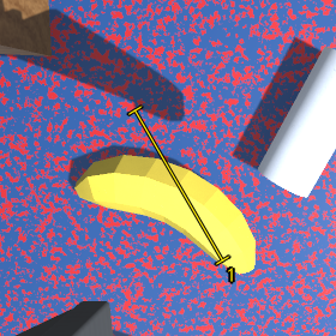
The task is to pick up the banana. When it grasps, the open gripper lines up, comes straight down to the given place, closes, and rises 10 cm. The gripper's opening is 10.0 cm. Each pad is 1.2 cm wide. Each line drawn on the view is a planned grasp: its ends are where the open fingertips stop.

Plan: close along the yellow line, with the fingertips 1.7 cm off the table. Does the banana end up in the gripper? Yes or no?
No
